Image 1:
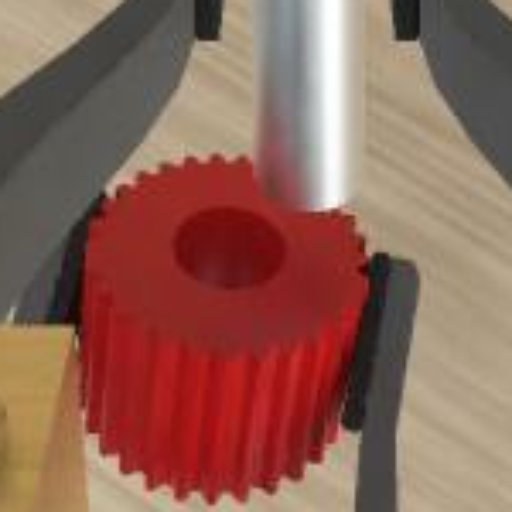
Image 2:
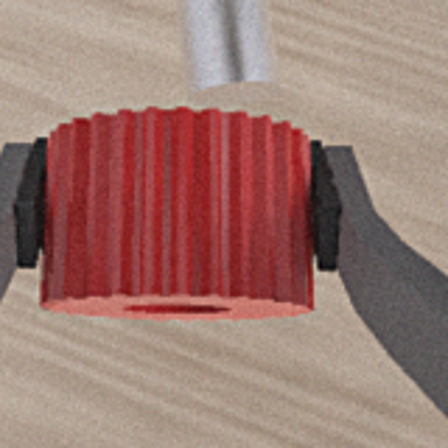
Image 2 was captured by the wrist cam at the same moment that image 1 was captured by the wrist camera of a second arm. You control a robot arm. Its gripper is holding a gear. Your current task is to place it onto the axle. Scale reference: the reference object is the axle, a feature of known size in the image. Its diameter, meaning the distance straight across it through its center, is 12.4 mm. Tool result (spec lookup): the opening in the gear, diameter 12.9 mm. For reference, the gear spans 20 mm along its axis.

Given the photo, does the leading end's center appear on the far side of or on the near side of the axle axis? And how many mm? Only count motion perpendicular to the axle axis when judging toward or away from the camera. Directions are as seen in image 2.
6 mm to the near side

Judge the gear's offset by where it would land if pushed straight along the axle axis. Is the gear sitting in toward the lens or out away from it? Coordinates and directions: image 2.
in

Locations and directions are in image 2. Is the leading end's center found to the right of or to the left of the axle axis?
left

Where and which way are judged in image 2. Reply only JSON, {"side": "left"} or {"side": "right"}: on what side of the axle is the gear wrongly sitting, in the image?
{"side": "left"}

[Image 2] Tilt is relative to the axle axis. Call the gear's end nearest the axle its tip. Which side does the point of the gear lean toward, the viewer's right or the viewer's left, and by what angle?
The viewer's right, 7°

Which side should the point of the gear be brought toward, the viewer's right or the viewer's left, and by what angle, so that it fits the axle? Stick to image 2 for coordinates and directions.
The viewer's left, 7°

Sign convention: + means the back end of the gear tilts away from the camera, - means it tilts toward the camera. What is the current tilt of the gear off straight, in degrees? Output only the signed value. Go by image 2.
-3

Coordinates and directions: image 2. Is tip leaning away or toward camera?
away
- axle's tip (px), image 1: (309, 173)
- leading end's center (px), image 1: (229, 246)
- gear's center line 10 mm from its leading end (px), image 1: (221, 315)
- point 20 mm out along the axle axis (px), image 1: (310, 309)
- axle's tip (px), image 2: (234, 94)
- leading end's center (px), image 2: (178, 142)
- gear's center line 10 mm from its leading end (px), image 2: (177, 223)
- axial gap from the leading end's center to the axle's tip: 7 mm
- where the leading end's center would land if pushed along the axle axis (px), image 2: (172, 90)
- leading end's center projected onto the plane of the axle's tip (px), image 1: (228, 199)

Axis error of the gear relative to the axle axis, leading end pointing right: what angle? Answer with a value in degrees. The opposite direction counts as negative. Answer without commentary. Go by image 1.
7

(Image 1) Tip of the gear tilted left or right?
Right
